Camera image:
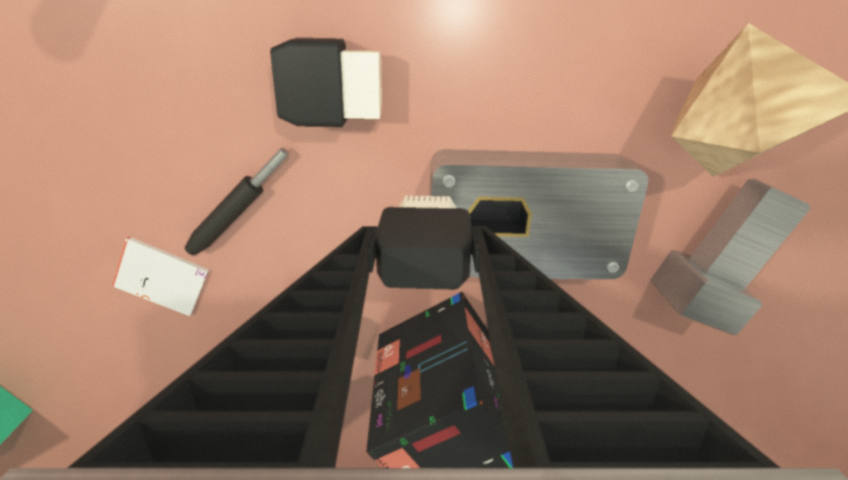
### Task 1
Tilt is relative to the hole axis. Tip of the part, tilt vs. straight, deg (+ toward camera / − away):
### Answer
3°
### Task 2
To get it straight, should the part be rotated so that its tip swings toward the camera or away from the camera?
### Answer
Away from the camera
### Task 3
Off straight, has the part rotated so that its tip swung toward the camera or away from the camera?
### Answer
Toward the camera
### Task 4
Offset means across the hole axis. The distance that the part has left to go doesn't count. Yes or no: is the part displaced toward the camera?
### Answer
Yes
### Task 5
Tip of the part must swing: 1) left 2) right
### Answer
1
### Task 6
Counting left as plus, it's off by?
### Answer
22.6 mm
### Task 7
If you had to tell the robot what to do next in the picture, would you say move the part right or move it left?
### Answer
I'd say move it right.
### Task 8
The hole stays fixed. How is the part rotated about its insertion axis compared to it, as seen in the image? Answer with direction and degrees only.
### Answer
counterclockwise 2 degrees
